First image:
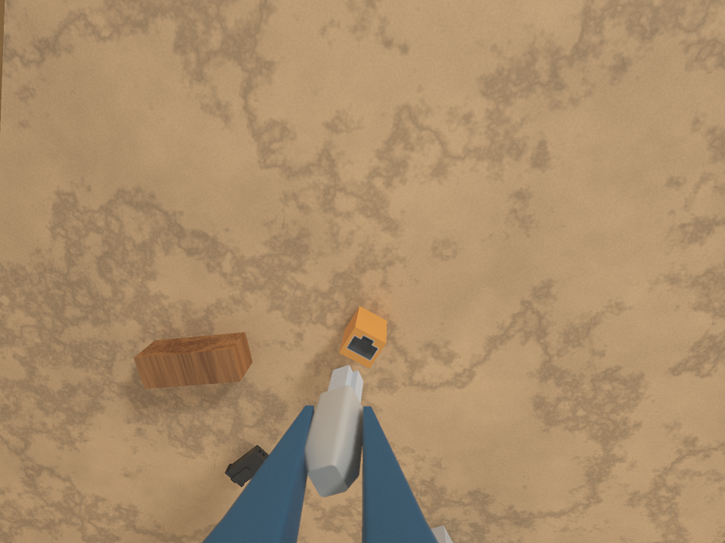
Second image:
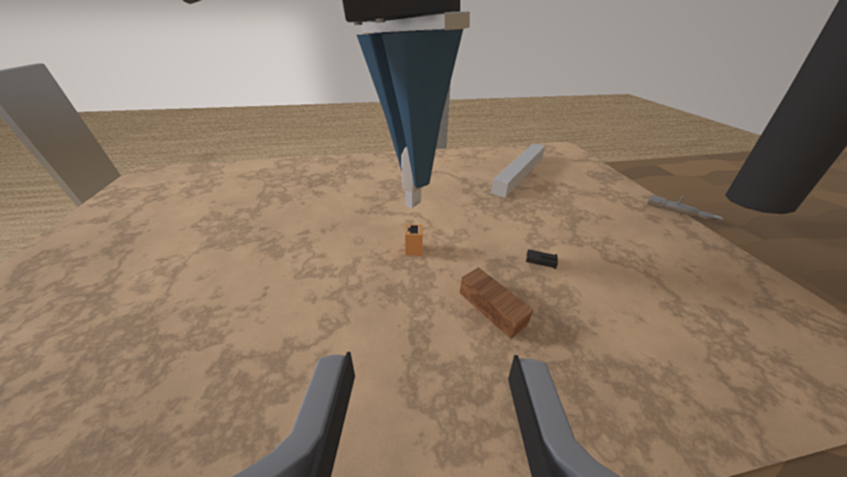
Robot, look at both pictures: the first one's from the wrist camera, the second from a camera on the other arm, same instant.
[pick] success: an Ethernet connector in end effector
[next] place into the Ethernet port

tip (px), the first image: (347, 379)

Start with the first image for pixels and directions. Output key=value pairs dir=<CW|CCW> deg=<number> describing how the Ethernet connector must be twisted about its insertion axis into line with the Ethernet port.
dir=CCW deg=38

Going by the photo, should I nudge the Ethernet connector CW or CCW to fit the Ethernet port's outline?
Nudge it 38° CCW.
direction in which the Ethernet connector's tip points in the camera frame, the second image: [-0.02, 0.78, 0.62]
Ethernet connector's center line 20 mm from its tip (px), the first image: (340, 414)
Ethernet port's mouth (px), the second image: (414, 229)

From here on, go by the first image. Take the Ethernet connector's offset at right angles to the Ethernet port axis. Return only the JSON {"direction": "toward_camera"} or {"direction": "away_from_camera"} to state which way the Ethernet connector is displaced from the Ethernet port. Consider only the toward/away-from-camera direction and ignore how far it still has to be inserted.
{"direction": "toward_camera"}

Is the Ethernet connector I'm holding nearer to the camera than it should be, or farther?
It's nearer than it should be.
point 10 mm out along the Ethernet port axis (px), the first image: (360, 359)
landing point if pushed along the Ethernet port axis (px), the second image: (413, 232)
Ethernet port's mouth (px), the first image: (362, 348)
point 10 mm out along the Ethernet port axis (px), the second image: (413, 219)
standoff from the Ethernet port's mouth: 28.1 mm
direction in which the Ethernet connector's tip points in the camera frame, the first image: [0.08, -0.31, 0.95]
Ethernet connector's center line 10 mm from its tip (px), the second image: (413, 193)
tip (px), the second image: (413, 204)
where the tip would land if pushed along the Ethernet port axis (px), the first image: (354, 343)

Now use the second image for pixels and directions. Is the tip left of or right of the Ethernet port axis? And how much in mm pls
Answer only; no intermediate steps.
0.3 mm left

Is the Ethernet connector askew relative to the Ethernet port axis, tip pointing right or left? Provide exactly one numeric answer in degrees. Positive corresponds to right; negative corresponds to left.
0
